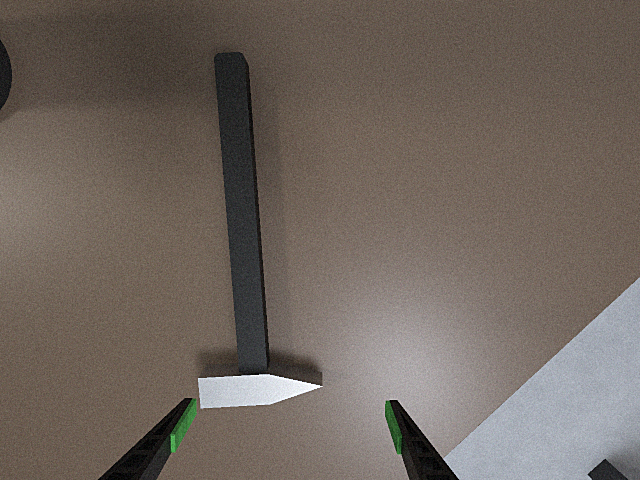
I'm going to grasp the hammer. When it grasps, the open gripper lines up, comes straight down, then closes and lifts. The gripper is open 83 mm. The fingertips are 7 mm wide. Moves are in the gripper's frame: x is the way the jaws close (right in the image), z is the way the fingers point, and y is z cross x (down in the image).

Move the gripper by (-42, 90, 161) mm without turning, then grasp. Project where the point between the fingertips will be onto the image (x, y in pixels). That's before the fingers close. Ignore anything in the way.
(254, 406)

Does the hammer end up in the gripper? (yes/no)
no
